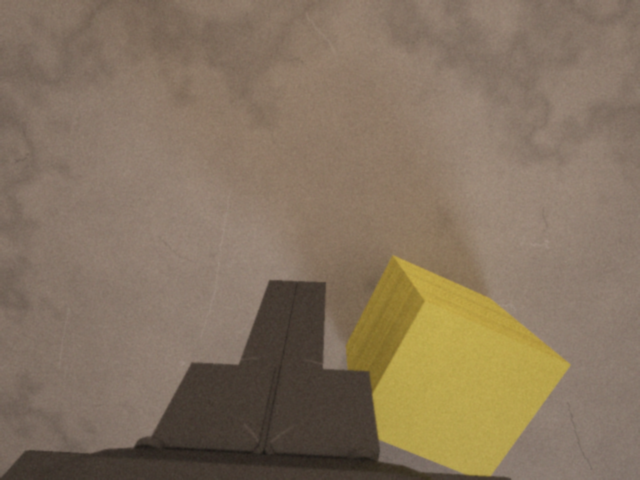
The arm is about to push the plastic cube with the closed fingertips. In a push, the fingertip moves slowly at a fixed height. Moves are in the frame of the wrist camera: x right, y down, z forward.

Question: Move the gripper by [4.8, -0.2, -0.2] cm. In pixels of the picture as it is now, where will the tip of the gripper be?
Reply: [426, 298]

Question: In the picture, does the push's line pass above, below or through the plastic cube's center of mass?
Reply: Above it

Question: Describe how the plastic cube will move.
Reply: It slides, and turns clockwise by about 25° (seen from above).
